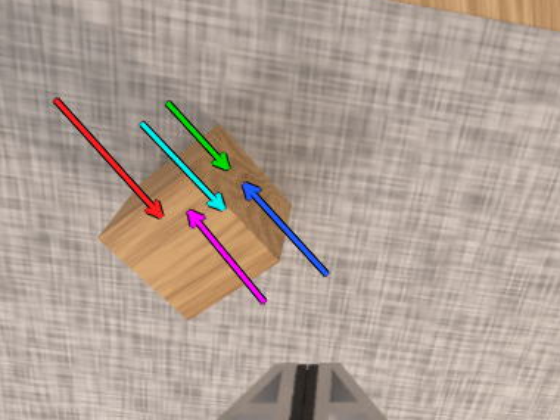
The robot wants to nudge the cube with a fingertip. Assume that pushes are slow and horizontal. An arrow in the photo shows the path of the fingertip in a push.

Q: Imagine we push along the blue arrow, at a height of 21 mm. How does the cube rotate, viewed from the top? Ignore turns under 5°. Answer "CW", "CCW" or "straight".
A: CCW
